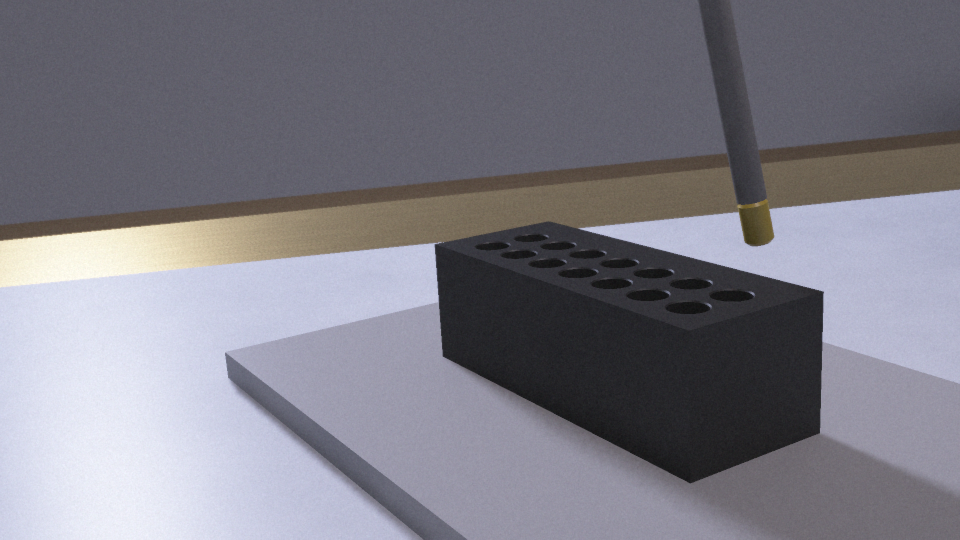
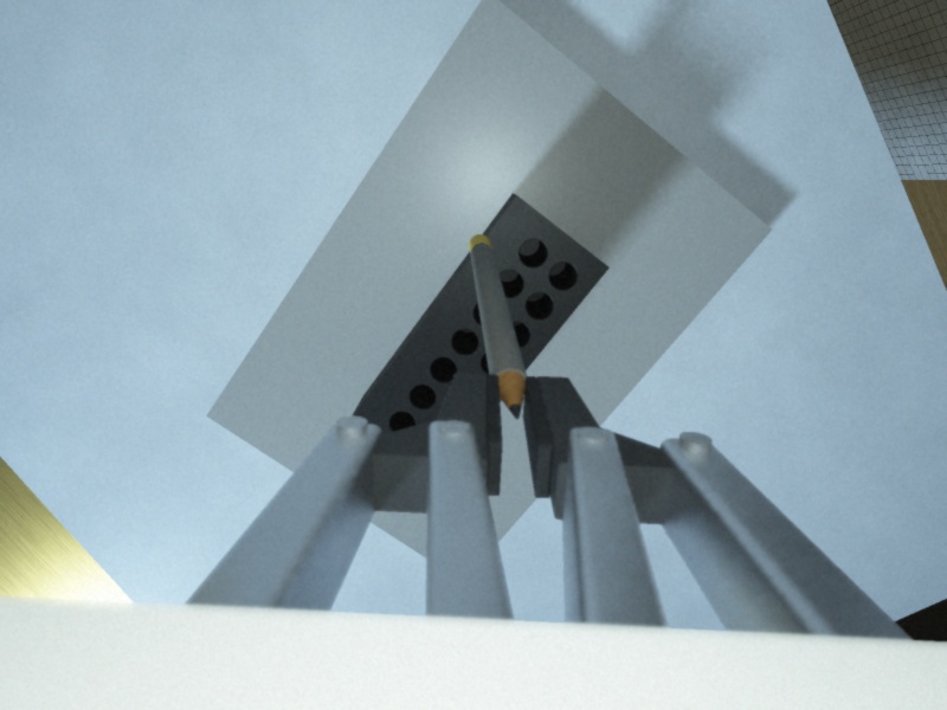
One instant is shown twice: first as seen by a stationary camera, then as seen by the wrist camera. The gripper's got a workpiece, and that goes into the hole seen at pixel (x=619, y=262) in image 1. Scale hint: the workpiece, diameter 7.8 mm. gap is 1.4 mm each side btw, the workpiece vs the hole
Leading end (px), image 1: (760, 242)
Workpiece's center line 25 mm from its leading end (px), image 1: (742, 151)
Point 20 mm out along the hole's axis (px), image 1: (617, 194)
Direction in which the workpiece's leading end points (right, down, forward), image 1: [0.25, 0.93, 0.25]
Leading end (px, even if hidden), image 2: (479, 243)
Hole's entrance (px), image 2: (465, 342)
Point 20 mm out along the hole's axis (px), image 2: (463, 356)
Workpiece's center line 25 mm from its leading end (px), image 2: (484, 265)
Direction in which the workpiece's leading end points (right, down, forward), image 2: [-0.05, -0.45, 0.89]
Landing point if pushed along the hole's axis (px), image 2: (479, 241)
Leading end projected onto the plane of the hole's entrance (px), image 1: (759, 273)
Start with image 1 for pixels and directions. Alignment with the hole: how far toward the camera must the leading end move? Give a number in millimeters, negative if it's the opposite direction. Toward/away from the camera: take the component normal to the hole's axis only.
-12.9
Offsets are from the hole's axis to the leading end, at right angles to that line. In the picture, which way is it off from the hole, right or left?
right
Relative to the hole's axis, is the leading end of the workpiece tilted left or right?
Right
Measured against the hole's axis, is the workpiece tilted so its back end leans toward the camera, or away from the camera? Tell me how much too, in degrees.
2 degrees toward
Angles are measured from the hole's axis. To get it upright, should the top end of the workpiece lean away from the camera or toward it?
away
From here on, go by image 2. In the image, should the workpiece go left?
Yes
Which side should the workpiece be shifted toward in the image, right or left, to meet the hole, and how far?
Left, 5.7 mm
